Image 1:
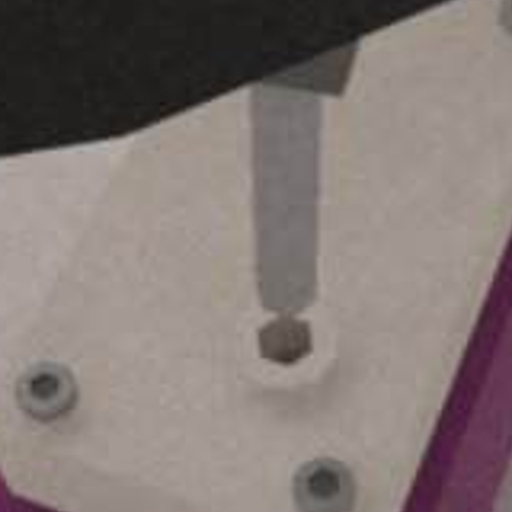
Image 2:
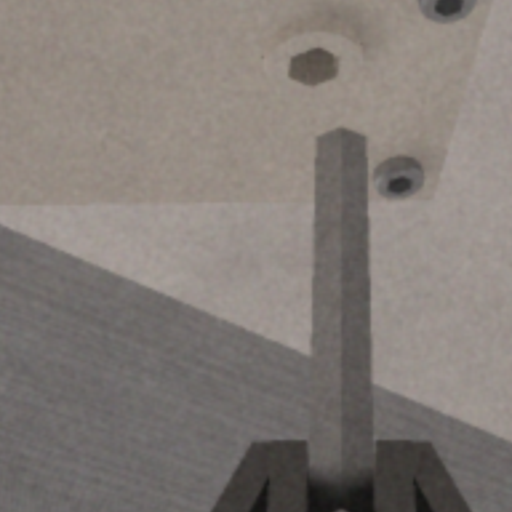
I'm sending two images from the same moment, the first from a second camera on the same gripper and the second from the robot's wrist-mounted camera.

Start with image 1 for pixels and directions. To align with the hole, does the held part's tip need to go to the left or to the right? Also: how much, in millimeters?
0.4 mm left

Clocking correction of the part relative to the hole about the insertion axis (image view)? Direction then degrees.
CW 8 deg

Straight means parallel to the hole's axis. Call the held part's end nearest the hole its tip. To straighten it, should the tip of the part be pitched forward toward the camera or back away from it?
The tip should be pitched back away from the camera.

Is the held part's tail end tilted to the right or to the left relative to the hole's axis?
right

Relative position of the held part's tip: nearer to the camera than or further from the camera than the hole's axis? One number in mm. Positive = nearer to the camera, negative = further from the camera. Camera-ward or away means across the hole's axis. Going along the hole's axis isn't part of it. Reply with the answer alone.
1.8

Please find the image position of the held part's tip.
(285, 296)

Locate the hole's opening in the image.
(285, 340)

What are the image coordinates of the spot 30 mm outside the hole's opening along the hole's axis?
(268, 155)

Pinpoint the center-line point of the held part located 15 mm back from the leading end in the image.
(285, 184)

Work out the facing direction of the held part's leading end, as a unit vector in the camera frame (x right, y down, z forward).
[0.00, 0.57, 0.82]

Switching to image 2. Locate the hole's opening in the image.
(314, 67)

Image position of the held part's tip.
(341, 143)

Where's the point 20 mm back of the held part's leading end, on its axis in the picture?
(341, 330)

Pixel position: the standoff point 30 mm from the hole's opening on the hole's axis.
(349, 327)

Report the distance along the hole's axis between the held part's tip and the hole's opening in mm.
11.1 mm

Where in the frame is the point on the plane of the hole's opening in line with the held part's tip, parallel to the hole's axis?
(328, 59)

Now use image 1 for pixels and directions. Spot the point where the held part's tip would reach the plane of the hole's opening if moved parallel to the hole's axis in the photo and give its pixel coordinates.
(290, 355)
